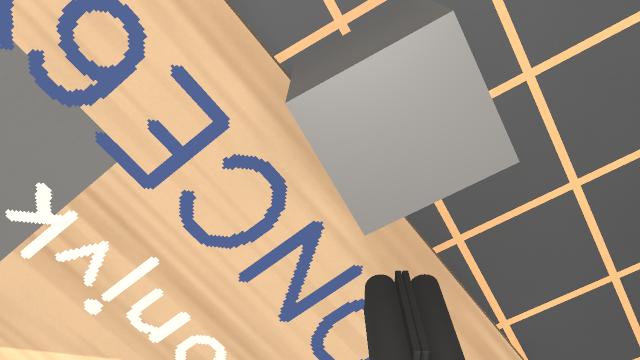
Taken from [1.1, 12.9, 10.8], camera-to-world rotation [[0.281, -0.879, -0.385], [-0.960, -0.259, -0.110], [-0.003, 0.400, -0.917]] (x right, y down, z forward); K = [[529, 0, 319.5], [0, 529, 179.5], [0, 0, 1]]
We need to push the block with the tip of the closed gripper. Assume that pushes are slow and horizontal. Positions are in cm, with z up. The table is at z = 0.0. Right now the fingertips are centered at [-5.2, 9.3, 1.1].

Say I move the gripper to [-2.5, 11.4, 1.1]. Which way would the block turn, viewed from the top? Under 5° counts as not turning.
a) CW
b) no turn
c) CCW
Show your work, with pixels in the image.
The push goes from [399, 295] to [346, 161].
In the image, it goes mostly up.
The center of mass is at [392, 105]. Projected to the push's height, it's at [390, 100].
The push's line passes left of the center of mass.
Pushing up, left of the center of mass, turns it clockwise.
Answer: a

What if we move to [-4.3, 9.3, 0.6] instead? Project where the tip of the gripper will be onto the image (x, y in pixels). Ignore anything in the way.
[409, 250]
